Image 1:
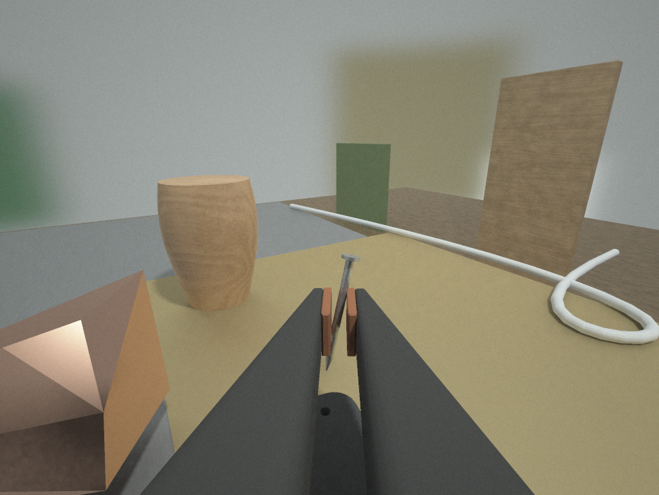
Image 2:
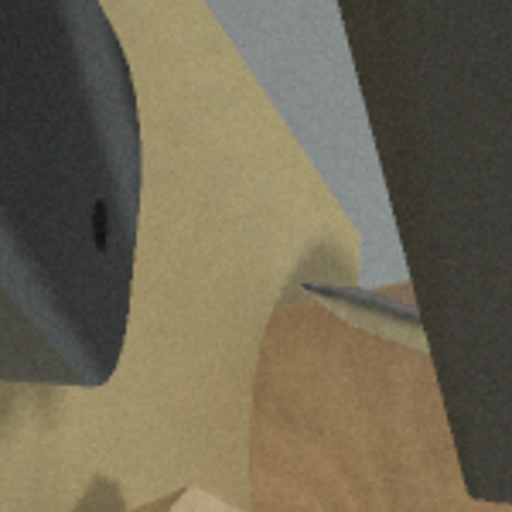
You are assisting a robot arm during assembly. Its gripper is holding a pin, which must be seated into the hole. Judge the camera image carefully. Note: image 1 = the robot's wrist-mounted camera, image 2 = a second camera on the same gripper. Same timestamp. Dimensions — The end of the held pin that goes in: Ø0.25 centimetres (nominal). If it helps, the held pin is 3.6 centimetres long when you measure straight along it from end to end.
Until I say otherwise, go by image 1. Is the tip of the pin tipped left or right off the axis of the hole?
left
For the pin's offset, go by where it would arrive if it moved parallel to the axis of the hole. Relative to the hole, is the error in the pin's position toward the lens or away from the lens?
Away from the lens
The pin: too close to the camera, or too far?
Too far
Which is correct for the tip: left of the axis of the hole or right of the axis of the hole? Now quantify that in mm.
right, 0.4 mm
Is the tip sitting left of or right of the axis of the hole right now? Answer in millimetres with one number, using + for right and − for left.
0.4
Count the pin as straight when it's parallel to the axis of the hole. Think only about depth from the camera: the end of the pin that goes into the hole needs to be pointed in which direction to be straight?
Away from the camera
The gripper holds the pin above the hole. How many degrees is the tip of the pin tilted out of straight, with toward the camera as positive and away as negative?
+10°
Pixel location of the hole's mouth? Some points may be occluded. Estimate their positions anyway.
(325, 411)
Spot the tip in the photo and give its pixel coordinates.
(326, 370)
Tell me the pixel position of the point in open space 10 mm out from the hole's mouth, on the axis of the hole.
(325, 384)
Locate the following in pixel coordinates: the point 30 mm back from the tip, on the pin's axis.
(346, 275)
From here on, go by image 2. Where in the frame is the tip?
(301, 286)
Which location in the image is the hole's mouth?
(101, 225)
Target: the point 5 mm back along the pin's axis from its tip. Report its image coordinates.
(376, 313)
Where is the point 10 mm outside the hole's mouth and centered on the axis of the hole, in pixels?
(262, 235)
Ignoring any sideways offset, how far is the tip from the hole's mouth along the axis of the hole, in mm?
12.0 mm
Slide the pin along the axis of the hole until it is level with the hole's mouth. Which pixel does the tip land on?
(114, 274)
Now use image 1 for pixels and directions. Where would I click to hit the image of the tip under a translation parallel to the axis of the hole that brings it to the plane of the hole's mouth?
(326, 401)
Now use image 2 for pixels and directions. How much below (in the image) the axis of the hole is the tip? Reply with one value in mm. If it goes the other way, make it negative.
2.8
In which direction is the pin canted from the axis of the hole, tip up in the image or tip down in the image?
up
